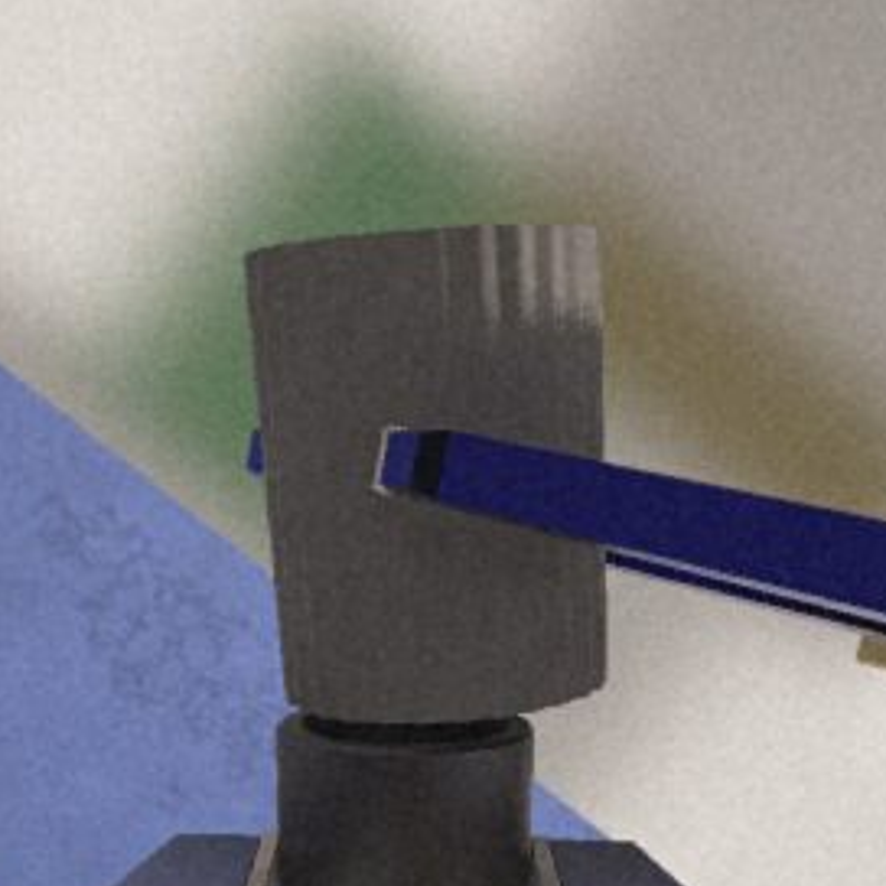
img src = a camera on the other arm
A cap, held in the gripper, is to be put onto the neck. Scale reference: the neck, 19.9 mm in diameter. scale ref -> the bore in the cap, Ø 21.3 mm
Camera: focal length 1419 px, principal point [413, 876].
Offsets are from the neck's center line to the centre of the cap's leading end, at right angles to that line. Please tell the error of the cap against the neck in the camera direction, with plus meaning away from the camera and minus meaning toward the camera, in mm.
+3 mm
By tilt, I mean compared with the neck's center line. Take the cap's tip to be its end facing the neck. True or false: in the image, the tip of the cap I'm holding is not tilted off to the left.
True
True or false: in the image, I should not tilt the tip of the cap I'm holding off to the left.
False
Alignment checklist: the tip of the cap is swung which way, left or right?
right
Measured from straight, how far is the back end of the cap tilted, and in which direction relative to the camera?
2.1°, toward the camera
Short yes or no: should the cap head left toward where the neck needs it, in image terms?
Yes
